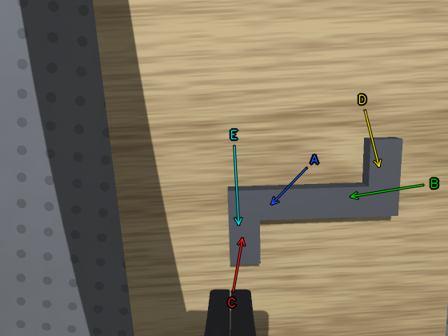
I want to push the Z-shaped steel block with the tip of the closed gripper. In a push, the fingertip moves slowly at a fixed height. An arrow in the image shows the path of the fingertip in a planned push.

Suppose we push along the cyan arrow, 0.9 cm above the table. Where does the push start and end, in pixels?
From (234, 145) to (238, 224)

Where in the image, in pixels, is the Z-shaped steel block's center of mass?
(311, 201)

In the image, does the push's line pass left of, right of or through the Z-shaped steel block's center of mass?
Left of it

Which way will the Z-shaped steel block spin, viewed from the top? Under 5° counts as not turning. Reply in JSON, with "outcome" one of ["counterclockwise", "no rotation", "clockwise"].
{"outcome": "counterclockwise"}
